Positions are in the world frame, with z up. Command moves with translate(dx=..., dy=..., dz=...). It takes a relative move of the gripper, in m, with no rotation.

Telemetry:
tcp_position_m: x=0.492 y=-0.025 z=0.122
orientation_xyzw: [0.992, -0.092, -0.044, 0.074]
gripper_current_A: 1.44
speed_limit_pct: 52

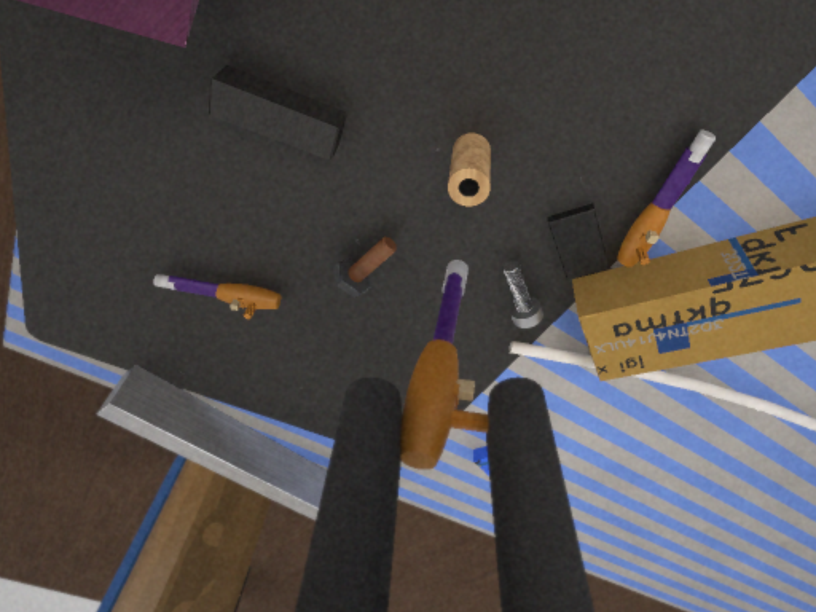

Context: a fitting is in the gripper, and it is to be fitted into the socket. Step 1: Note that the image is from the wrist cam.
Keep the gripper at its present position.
translate(dx=0.000, dy=0.000, dz=0.000)
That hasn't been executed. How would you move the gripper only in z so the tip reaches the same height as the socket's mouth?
translate(dx=0.000, dy=0.000, dz=-0.045)
